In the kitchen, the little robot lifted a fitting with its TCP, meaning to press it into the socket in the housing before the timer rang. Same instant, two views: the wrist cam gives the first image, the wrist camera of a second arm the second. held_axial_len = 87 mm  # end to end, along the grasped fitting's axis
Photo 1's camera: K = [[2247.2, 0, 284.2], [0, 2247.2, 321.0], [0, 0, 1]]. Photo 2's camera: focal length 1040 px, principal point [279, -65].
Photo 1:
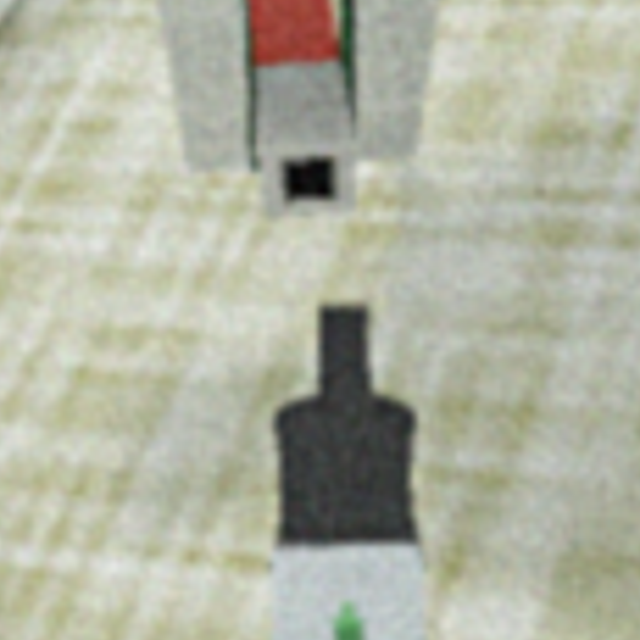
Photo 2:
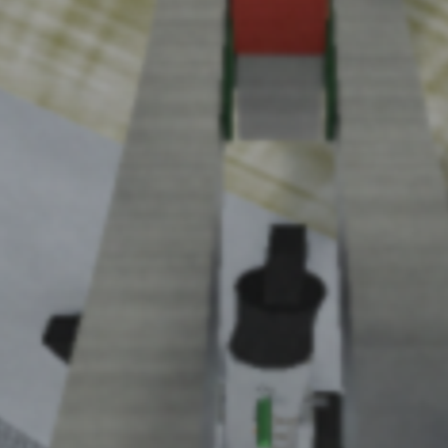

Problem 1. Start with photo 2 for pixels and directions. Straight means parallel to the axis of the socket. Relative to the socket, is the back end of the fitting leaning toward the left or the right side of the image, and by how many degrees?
Toward the left side, 5 degrees

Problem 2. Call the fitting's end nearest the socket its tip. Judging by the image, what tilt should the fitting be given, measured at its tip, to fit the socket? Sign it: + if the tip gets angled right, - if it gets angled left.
-5°

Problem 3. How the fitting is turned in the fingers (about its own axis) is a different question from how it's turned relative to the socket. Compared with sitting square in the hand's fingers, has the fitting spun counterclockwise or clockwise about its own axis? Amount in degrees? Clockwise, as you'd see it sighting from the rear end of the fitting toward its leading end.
Unclear from this view: probably between 14° clockwise and 15° counterclockwise. I'd look again from closer, or from another side.
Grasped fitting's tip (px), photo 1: [343, 322]
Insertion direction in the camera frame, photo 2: [0.00, -0.77, -0.64]
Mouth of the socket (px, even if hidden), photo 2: [279, 108]
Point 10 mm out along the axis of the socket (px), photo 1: [318, 245]
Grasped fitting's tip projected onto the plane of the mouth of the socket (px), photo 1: [321, 167]

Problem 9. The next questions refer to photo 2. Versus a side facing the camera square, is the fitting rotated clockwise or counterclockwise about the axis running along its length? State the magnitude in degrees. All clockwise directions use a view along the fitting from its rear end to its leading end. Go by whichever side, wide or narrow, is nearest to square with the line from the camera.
Can't tell exactly from this view: somewhere between 17° clockwise and 11° counterclockwise. A closer look or another angle would help.

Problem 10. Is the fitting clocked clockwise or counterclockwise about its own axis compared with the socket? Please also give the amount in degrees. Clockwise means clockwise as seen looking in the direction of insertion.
Can't tell exactly from this view: somewhere between 17° clockwise and 12° counterclockwise. I'd look again from closer, or from another side.
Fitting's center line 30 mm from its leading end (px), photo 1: [347, 594]
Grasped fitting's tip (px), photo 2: [288, 239]
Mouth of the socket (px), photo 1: [309, 179]
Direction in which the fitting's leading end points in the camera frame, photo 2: [0.08, -0.74, -0.67]
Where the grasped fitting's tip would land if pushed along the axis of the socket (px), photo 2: [290, 117]
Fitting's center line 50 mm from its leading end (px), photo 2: [259, 415]

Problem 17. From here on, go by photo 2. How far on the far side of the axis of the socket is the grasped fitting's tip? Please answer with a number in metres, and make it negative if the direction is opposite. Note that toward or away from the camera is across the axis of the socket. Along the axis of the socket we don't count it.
-0.0013

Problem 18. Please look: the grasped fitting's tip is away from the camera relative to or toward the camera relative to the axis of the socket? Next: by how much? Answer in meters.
Toward, 0.0013 m

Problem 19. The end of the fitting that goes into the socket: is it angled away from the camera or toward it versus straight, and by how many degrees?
Toward the camera, 2°

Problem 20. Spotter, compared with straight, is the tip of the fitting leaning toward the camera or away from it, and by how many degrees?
Toward the camera, 2°
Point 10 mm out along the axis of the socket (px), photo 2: [279, 166]
